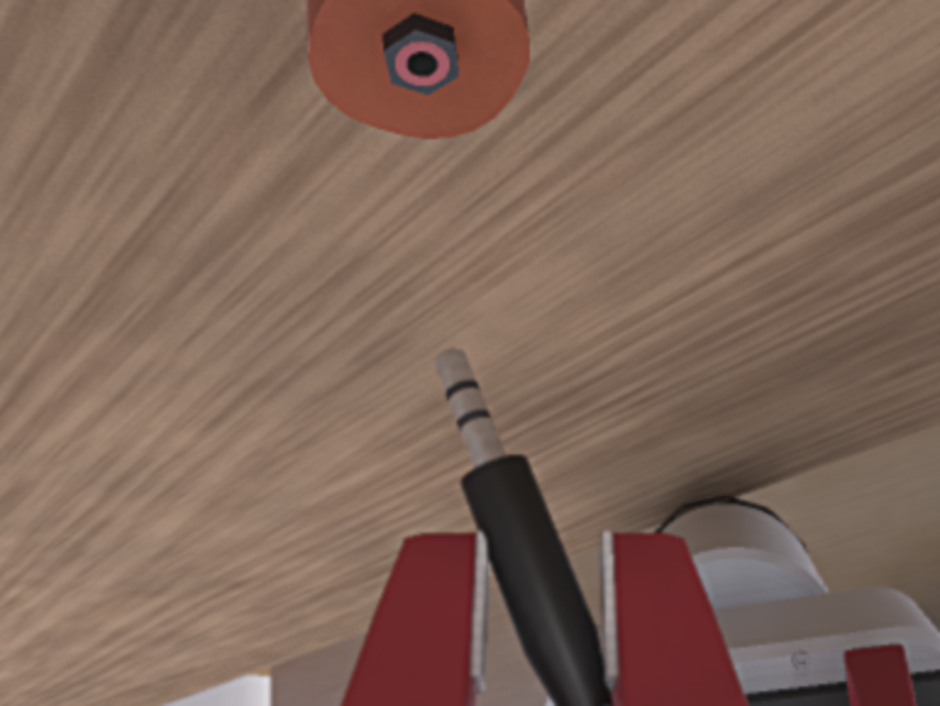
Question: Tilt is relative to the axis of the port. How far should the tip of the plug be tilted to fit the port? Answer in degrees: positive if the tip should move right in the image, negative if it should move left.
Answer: +15°
